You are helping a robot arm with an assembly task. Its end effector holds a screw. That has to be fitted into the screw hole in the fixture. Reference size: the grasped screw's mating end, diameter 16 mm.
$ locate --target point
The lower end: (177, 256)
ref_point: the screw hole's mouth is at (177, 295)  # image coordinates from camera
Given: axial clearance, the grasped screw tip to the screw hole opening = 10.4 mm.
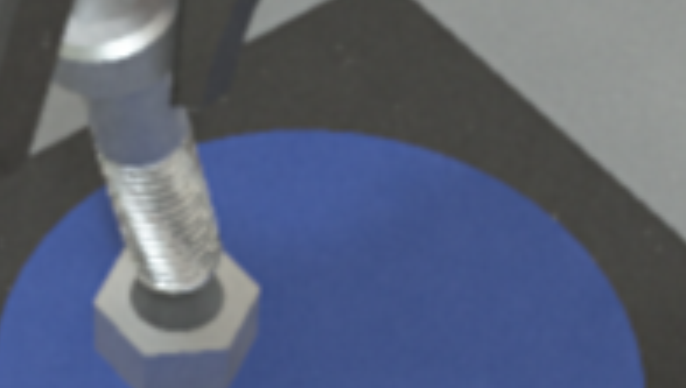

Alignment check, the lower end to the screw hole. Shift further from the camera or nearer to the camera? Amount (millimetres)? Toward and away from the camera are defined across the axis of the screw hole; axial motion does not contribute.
0.0 mm
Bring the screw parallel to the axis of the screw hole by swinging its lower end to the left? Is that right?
yes
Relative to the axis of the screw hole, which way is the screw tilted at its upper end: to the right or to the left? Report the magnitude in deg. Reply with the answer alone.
10° left
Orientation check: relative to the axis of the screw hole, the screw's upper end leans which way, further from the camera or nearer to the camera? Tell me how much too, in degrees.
6° nearer
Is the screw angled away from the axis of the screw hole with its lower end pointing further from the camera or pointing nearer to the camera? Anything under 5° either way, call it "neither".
further
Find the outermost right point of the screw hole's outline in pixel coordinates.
(224, 296)
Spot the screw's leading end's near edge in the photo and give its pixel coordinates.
(177, 291)
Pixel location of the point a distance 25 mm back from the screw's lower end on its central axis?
(153, 171)
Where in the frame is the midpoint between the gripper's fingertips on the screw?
(114, 74)
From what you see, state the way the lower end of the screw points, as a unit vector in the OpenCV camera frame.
[0.16, 0.60, 0.78]
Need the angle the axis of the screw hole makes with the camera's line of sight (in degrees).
40
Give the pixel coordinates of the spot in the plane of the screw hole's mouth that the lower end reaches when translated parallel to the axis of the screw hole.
(176, 295)
